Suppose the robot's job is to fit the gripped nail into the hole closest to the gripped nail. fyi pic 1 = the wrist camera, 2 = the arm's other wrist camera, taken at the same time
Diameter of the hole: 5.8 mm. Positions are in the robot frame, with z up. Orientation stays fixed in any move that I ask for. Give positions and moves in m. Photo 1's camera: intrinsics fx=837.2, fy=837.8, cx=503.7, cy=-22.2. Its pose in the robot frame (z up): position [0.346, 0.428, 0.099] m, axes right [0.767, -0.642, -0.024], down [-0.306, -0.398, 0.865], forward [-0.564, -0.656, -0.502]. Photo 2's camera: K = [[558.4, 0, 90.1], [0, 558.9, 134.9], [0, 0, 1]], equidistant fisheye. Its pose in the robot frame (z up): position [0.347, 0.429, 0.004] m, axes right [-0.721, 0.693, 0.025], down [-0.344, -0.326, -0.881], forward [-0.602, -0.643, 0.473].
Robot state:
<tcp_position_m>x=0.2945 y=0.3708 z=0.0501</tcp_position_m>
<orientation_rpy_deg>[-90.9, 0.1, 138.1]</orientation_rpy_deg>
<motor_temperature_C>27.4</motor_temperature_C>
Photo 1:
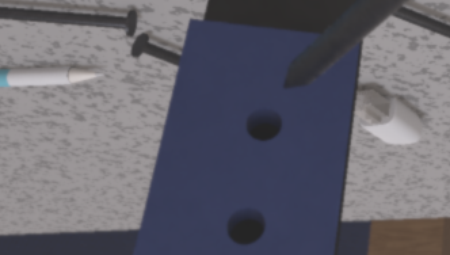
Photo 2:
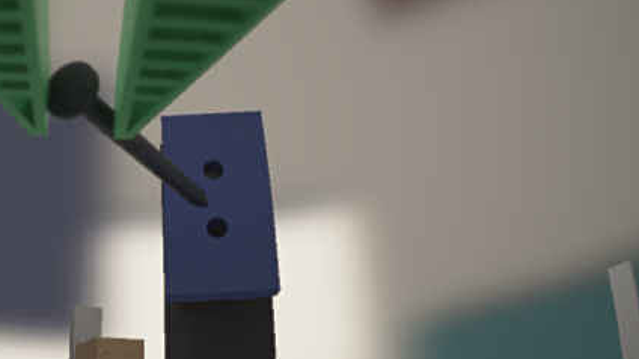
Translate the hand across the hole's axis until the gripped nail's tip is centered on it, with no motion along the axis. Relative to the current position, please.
x=-0.0020 y=0.0027 z=0.0003

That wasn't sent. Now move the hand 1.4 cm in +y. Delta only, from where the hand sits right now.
x=0.0000 y=0.0140 z=0.0000
